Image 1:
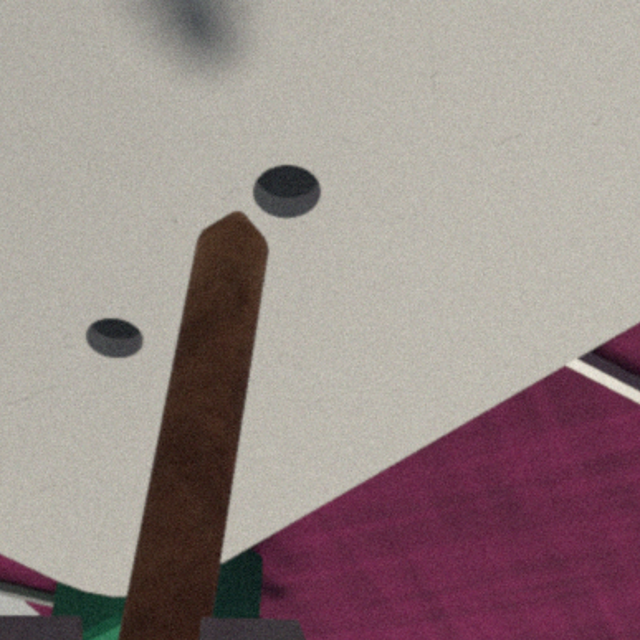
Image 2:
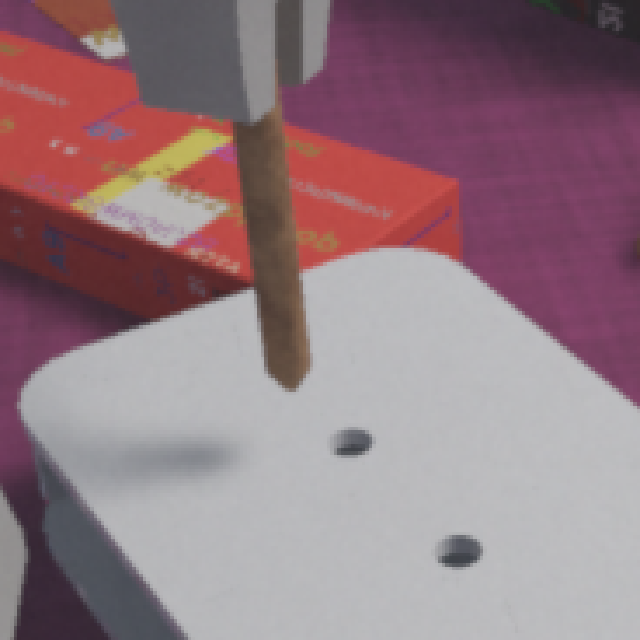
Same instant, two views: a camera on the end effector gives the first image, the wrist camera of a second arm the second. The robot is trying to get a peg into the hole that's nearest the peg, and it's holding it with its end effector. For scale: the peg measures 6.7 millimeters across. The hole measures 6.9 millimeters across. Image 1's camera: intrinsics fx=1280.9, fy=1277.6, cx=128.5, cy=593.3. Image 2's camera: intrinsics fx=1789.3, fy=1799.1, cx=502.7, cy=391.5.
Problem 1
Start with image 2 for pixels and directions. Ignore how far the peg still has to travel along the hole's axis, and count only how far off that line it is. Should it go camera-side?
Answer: No.

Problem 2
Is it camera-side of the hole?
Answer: Yes.

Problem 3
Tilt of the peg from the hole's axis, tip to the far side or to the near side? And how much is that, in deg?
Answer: far side, 3 degrees

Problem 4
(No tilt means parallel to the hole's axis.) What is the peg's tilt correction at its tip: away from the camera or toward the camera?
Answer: The tip needs 3° toward the camera.

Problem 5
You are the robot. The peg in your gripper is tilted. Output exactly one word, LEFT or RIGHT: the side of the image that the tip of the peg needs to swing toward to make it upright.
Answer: LEFT
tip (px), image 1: [237, 218]
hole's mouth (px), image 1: [286, 192]
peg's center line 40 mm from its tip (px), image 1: [174, 576]
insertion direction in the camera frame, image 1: [0.11, -0.85, 0.52]
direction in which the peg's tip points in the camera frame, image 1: [0.17, -0.84, 0.51]
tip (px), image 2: [291, 388]
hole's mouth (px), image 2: [350, 442]
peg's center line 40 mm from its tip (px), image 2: [260, 148]
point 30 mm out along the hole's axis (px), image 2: [338, 271]
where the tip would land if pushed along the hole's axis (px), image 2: [297, 452]
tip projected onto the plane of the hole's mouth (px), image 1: [245, 135]

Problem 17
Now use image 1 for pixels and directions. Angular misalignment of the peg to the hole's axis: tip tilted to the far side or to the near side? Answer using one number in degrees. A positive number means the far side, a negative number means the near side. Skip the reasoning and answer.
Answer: 0
